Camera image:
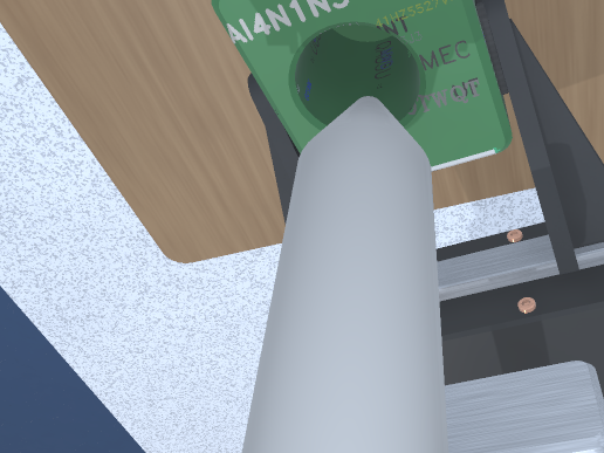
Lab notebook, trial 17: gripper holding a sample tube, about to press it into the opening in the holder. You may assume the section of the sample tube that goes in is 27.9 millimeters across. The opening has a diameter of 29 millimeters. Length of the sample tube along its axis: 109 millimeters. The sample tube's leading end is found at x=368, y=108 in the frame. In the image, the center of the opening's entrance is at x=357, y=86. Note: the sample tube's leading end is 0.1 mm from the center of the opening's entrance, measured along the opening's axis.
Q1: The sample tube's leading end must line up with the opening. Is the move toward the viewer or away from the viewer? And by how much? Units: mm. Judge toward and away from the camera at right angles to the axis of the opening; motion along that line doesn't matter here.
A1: toward, 6 mm
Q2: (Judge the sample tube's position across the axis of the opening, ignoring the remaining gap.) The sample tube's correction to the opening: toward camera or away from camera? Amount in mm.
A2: Toward camera, 6 mm.
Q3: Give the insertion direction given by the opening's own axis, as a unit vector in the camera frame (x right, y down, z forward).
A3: [0.00, -0.68, 0.74]
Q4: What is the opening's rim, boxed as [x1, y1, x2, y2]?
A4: [294, 27, 420, 136]
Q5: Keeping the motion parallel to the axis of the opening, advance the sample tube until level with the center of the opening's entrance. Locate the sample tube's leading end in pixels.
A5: x=368, y=108
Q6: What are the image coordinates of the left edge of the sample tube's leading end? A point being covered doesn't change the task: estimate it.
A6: x=354, y=107
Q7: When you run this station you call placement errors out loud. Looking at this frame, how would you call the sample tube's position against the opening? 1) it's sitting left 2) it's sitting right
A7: 2
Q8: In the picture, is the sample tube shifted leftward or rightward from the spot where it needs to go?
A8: It's shifted rightward.
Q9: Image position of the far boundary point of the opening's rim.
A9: x=354, y=136
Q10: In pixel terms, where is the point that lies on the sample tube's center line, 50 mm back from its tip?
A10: x=358, y=267
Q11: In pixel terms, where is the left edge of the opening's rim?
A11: x=294, y=80
